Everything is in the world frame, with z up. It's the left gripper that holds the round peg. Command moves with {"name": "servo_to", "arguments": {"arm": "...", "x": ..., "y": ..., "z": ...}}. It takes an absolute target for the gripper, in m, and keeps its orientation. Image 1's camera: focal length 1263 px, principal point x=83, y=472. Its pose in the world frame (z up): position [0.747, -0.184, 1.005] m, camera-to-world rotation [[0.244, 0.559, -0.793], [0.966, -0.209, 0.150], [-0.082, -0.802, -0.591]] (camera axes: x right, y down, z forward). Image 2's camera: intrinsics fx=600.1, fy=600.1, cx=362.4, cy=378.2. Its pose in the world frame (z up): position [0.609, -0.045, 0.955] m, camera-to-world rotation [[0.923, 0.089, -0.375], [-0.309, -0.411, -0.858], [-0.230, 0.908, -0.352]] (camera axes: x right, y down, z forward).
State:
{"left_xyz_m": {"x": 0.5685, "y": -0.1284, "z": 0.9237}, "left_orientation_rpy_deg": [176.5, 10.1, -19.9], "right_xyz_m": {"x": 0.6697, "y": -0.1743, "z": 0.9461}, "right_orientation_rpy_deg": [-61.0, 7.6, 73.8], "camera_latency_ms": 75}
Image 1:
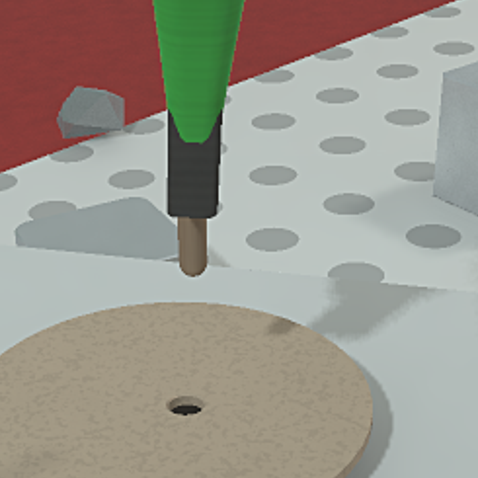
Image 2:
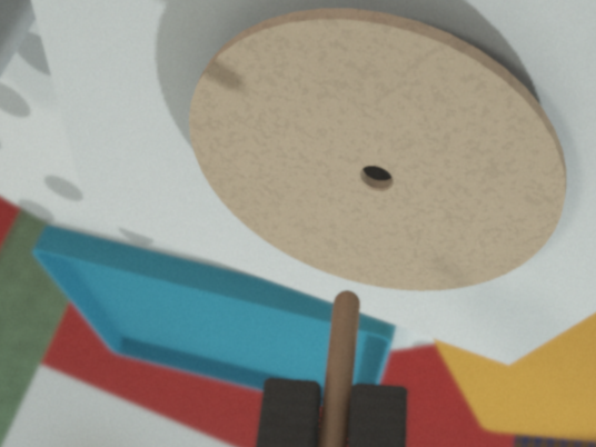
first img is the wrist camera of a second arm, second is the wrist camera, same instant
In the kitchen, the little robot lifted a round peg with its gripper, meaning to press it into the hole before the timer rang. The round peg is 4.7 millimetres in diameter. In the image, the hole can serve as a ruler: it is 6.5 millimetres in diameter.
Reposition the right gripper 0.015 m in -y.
{"name": "servo_to", "arguments": {"arm": "right", "x": 0.6697, "y": -0.1893, "z": 0.9461}}
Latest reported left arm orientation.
[176.5, 10.1, -19.9]
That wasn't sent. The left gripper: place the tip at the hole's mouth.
{"name": "servo_to", "arguments": {"arm": "left", "x": 0.5667, "y": -0.1301, "z": 0.8969}}
